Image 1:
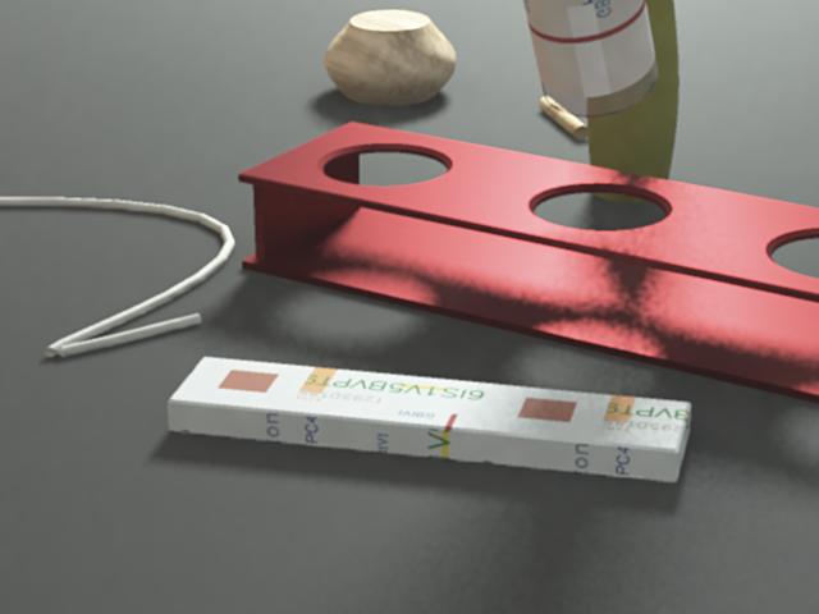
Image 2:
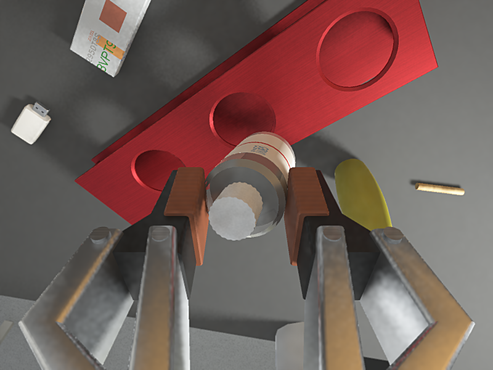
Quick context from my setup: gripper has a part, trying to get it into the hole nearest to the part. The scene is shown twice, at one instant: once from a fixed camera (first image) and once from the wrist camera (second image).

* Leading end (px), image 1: [601, 88]
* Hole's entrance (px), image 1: [600, 206]
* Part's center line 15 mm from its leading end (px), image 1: [591, 37]
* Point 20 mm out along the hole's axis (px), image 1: [602, 128]
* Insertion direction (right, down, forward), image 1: [0.00, 0.92, 0.39]
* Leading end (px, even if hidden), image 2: [265, 160]
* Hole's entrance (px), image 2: [242, 122]
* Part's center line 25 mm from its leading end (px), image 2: [255, 177]
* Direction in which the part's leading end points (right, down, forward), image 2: [0.22, -0.36, 0.91]
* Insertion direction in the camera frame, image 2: [0.05, -0.64, 0.77]
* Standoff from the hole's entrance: 26.0 mm
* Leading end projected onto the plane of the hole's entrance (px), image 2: [265, 133]
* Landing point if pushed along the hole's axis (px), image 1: [598, 187]

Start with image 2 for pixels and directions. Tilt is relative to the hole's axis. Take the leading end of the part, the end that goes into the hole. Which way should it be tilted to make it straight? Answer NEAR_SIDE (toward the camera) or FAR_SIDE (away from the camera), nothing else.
NEAR_SIDE

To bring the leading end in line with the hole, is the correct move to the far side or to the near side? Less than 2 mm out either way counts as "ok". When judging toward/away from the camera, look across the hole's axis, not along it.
Near side

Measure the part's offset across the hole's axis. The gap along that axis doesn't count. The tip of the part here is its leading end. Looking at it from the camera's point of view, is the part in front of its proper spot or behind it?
behind

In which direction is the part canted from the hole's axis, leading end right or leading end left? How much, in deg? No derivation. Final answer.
Right, 11°

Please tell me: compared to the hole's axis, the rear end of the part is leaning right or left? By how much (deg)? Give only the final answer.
Left, 11°

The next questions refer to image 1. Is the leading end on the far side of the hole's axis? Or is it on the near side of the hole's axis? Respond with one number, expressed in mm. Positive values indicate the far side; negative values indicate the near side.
14.1

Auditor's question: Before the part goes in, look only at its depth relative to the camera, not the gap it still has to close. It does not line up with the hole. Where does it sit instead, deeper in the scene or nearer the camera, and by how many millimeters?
Deeper in the scene, 14.1 mm
